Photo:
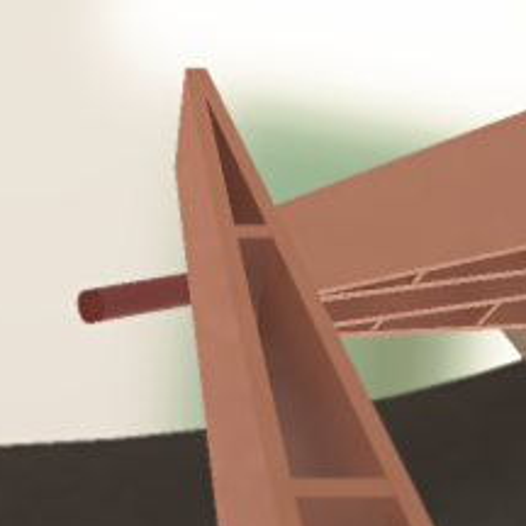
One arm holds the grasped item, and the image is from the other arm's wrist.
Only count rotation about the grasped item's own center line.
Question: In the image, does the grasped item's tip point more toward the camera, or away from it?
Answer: Toward
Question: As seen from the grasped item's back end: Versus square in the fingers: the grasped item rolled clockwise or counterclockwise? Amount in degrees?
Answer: Counterclockwise, 30°
